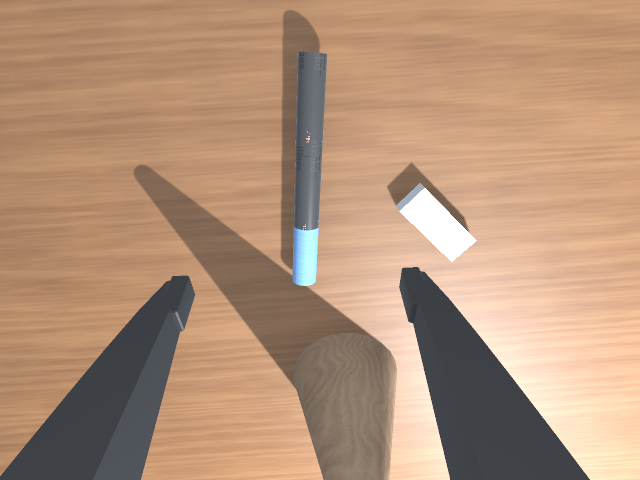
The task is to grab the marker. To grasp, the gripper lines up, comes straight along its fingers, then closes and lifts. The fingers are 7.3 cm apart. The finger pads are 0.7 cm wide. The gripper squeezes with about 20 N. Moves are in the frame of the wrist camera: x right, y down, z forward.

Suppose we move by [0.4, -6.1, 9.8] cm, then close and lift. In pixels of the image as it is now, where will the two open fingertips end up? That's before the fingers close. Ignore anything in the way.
[252, 165] and [372, 161]

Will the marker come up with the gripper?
Yes

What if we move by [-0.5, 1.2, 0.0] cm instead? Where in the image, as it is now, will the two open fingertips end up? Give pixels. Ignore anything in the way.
[178, 318] and [385, 310]

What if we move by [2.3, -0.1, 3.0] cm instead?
[270, 274] and [438, 267]

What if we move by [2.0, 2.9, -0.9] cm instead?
[243, 375] and [465, 367]

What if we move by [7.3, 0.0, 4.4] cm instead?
[381, 273] and [536, 268]

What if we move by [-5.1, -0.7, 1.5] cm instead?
[75, 262] and [262, 255]

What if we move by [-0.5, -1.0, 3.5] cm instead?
[208, 253] and [373, 247]

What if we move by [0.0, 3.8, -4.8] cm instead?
[120, 479] and [445, 466]

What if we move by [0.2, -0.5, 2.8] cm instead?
[219, 265] and [391, 259]
